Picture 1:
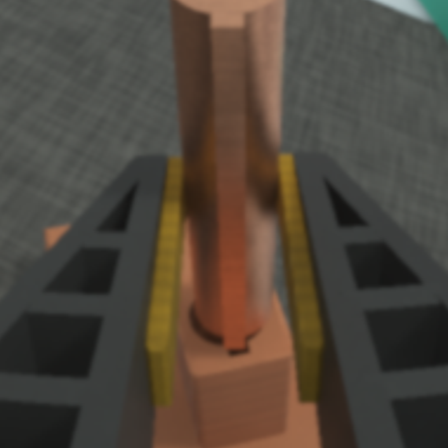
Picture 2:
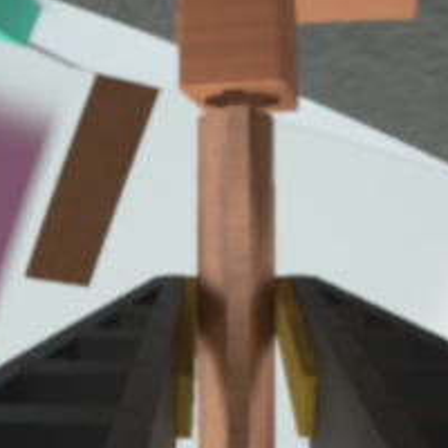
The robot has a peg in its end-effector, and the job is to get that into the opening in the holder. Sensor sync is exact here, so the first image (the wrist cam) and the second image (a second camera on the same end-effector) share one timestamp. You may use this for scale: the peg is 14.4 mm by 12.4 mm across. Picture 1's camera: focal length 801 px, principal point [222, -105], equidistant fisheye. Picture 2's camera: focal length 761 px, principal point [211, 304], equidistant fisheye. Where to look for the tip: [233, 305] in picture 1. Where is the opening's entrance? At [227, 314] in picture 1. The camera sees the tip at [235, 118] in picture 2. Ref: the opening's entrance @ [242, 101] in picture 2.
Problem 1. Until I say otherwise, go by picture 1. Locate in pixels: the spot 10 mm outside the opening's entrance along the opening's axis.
[225, 280]
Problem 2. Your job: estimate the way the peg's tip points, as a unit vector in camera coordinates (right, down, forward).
[0.02, 0.87, 0.50]
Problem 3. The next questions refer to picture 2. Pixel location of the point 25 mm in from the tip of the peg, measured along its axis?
[236, 272]
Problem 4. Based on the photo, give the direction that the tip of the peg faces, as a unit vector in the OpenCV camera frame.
[0.00, -1.00, 0.02]
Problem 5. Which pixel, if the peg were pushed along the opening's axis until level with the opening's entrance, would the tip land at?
[235, 101]
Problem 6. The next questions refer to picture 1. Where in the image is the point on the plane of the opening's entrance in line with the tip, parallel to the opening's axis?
[234, 315]
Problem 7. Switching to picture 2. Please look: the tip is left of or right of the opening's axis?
Left
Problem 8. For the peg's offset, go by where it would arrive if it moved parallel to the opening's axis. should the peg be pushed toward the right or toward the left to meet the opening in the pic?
toward the right
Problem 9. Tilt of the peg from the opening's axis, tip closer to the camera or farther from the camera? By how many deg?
3° farther
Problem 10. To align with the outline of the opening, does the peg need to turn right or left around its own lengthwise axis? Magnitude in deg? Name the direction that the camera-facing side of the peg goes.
13° left
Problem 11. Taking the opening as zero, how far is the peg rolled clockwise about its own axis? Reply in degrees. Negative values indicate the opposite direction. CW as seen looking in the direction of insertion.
+13
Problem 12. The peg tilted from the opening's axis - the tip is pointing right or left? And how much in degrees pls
0°
